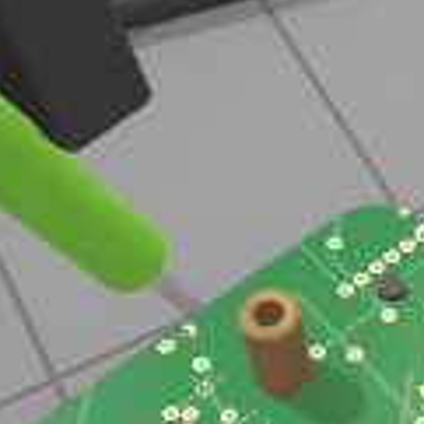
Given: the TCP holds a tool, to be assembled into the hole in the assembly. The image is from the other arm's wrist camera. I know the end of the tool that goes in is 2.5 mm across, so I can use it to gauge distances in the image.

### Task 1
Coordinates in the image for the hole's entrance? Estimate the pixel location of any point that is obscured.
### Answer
(268, 312)
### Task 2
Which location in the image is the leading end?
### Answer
(204, 315)
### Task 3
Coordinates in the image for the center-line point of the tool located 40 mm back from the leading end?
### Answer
(29, 175)
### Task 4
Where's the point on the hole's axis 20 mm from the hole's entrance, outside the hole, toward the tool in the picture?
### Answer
(242, 206)
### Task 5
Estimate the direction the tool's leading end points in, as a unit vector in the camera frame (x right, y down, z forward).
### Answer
[0.26, 0.40, 0.88]
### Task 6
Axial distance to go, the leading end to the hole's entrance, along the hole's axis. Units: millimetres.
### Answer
2.9 mm
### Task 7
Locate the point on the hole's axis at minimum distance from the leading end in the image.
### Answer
(264, 298)
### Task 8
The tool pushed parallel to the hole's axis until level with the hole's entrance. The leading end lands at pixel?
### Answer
(208, 329)
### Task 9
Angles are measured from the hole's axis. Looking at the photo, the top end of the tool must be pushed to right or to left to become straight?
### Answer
right
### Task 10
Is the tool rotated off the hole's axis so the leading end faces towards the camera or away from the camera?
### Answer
away
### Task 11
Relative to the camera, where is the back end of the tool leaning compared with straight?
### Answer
Toward the camera
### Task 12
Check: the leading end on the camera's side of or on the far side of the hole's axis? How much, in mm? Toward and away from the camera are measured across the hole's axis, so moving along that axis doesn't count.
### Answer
0.0 mm
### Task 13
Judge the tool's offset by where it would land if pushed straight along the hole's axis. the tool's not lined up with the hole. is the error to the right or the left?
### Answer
to the left
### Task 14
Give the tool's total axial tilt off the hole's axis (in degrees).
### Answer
19°
